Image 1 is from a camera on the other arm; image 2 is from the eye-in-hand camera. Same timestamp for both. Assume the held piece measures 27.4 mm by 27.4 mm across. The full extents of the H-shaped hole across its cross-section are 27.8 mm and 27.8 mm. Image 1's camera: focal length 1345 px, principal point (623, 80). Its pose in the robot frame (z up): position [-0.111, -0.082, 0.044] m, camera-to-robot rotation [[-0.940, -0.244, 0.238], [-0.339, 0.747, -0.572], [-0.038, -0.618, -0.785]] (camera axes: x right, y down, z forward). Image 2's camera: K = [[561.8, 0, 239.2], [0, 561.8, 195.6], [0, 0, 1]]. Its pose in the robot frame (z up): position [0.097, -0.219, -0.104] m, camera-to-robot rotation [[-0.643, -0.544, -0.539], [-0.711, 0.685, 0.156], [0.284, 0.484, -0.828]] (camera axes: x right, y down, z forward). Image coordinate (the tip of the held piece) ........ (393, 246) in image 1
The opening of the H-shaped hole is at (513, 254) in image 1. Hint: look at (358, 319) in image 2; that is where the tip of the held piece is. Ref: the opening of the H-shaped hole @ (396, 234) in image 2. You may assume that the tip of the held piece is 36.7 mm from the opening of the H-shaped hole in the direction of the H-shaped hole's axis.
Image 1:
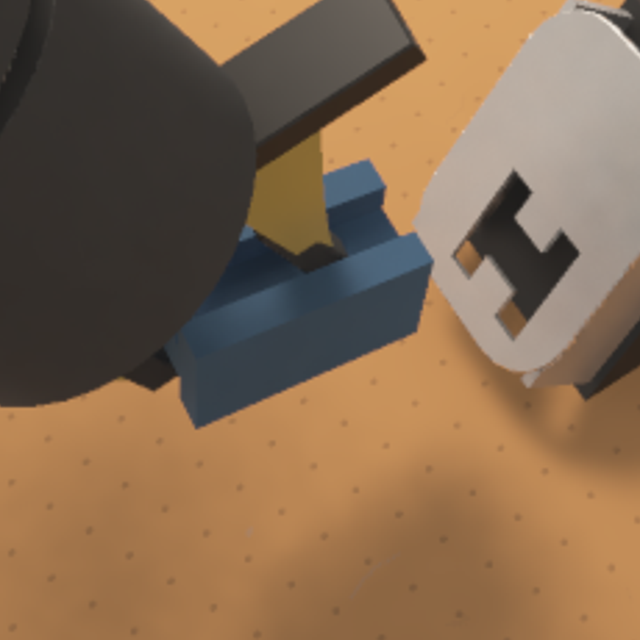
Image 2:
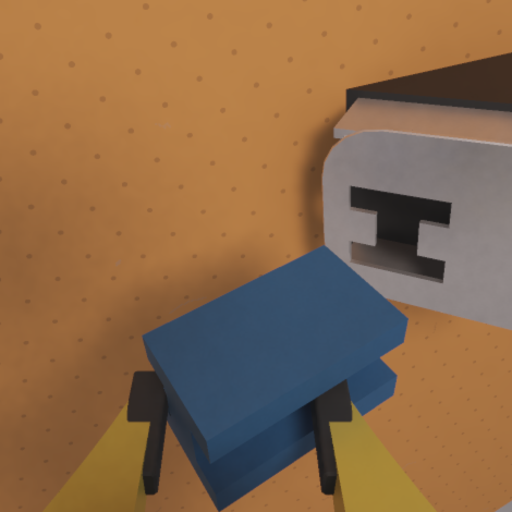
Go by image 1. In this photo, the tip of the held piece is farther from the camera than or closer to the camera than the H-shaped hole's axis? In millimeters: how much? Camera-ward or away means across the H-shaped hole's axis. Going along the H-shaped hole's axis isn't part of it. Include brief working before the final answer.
Image 1: leading end at (393, 246), H-shaped hole at (513, 254)
Image 2: leading end at (358, 319), H-shaped hole at (396, 234)
Let g be the gap along the axis, d the offset away from image 1's camera, and s the offset downward in image 1
s ≈ -1.3 mm
In image 1 it looks 24.6 mm out along the axis: 0.67 g + 0.74 d = 24.6
In image 2 it looks 21.8 mm out along the axis: 0.62 g - 0.39 d + 0.68 s = 21.8
Solving: g = 36.6 mm, d = 0.1 mm
So: Farther, 0.1 mm
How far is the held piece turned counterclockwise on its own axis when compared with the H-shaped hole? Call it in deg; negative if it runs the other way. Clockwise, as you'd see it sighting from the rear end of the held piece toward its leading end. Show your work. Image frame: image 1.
Across its leading end, its midline runs from (362, 196) to (425, 298)
Matched to the H-shaped hole, that would run from (362, 201) to (426, 293)
So it's rolled about 6° clockwise
So: -6
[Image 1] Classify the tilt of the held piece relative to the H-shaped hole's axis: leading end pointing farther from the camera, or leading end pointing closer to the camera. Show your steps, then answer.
If it were straight, the held piece would be seen about 47° from end-on
It's seen about 70° from end-on
Its rear end leans 70 - 47 = 23° farther from the camera, so its leading end points closer to the camera
So: Closer
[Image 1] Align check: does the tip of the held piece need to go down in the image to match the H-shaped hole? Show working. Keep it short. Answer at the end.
Leading end at (393, 246), H-shaped hole at (513, 254)
Gap along the axis ≈ 36.7 mm
Pushed straight in, it lands at (512, 248)
Its miss has a component of 5.6 px up in the image
Scale that way ≈ 4.43 px/mm
Offset = 5.6 / 4.43 = 1.3 mm
So: Yes
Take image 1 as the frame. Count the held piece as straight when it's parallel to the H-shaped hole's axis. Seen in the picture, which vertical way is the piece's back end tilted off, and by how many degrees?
Down, 22°
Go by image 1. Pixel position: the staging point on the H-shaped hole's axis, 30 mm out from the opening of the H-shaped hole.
(417, 253)
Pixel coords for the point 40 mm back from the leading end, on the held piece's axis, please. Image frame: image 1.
(205, 321)
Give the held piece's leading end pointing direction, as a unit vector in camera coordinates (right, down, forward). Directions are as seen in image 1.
[0.80, -0.29, 0.52]
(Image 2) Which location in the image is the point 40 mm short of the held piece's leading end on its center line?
(212, 404)
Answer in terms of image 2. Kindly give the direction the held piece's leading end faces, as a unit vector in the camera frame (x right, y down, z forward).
[0.85, -0.36, 0.39]
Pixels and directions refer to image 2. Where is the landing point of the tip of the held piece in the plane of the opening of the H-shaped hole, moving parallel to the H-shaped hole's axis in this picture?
(399, 232)
